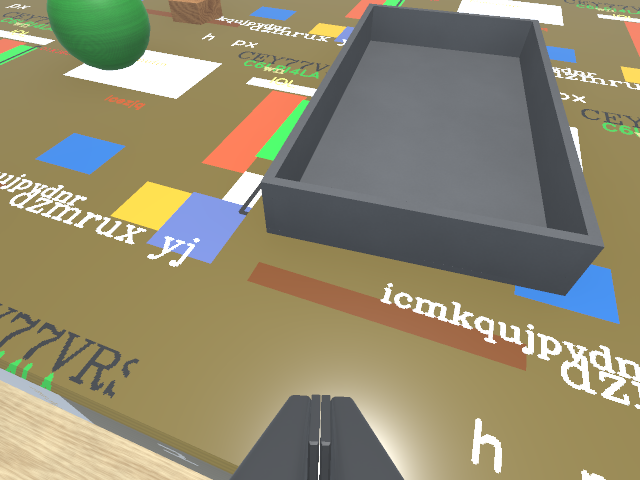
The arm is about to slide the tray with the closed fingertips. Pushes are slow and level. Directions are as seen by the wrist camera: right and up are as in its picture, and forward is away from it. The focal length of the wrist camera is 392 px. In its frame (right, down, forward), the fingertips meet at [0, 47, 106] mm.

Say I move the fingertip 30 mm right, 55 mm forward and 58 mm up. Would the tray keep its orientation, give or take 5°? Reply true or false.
true
